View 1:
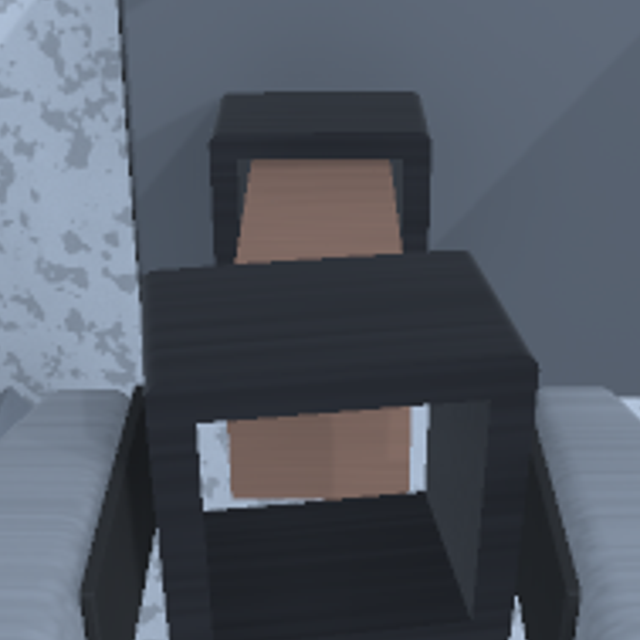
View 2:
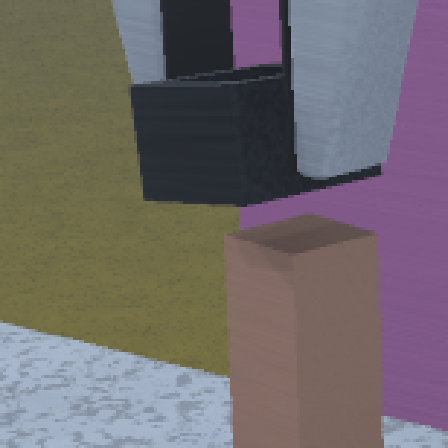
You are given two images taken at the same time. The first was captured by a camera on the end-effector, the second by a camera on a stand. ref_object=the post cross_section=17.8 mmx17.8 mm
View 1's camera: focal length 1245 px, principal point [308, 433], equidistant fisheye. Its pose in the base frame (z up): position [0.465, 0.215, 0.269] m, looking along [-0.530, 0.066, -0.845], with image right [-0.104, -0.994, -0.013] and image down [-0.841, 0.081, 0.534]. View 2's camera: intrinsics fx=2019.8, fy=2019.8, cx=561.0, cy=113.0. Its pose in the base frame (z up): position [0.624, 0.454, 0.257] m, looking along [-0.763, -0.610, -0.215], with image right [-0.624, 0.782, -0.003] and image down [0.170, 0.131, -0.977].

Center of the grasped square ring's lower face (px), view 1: [311, 403]
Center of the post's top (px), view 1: [319, 424]
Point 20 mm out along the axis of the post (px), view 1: [318, 551]
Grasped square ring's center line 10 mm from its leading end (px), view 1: [328, 467]
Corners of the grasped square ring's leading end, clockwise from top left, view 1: [138, 270], [476, 247], [458, 517], [163, 544]
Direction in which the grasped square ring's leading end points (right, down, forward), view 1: [-0.13, -0.53, 0.83]
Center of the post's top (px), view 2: [301, 233]
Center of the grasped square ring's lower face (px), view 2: [262, 188]
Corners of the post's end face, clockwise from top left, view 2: [223, 234], [309, 213], [378, 232], [292, 255]
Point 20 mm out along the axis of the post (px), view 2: [297, 114]
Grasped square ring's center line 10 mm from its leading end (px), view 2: [255, 126]
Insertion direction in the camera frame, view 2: [0.00, 0.98, 0.21]
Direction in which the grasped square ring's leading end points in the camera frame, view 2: [0.10, 0.99, 0.11]
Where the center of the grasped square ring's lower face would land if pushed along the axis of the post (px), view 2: [265, 243]
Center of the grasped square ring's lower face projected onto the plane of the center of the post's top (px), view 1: [312, 352]
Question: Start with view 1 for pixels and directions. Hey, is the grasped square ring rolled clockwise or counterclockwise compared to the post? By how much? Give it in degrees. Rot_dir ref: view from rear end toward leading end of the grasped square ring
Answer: 0°
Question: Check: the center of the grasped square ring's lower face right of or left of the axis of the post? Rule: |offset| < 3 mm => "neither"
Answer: neither
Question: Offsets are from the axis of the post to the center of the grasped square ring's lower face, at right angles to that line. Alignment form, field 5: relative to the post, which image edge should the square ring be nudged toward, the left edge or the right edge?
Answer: Right edge
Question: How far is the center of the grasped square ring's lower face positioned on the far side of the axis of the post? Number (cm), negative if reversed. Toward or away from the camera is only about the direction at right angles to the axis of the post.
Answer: -0.79
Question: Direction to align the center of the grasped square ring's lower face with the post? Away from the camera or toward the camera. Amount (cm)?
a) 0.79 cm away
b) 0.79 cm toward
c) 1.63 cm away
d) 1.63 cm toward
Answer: a
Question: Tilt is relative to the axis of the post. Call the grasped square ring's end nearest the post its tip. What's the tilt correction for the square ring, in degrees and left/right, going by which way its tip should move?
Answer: 8° right
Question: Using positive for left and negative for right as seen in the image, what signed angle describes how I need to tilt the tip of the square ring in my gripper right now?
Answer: -8°
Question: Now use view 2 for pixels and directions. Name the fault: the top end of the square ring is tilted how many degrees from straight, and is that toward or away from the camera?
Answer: 7 degrees away from the camera
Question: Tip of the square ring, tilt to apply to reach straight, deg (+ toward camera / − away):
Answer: -7°
